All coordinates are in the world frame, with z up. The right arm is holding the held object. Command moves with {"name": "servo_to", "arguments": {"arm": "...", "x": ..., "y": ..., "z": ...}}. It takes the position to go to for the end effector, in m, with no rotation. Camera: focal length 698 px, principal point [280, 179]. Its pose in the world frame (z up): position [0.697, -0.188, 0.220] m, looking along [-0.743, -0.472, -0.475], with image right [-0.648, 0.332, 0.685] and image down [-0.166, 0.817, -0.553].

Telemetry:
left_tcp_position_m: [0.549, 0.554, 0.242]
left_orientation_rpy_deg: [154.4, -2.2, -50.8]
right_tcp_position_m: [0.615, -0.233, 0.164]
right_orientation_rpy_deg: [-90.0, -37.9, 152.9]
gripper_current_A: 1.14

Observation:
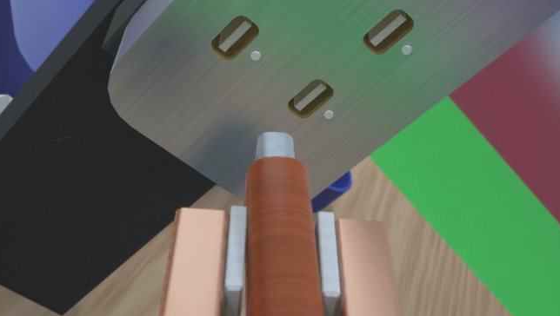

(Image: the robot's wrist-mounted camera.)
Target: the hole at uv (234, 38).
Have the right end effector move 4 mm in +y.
{"name": "servo_to", "arguments": {"arm": "right", "x": 0.615, "y": -0.229, "z": 0.164}}

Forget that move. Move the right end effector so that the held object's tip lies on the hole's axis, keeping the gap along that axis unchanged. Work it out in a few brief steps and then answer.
Now at [0.615, -0.233, 0.164]
Move by [0.006, -0.003, -0.005]
x: 0.615 + 0.006 = 0.621
y: -0.233 - 0.003 = -0.236
z: 0.164 - 0.005 = 0.159
Answer: {"name": "servo_to", "arguments": {"arm": "right", "x": 0.621, "y": -0.236, "z": 0.159}}

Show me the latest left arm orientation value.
[154.4, -2.2, -50.8]
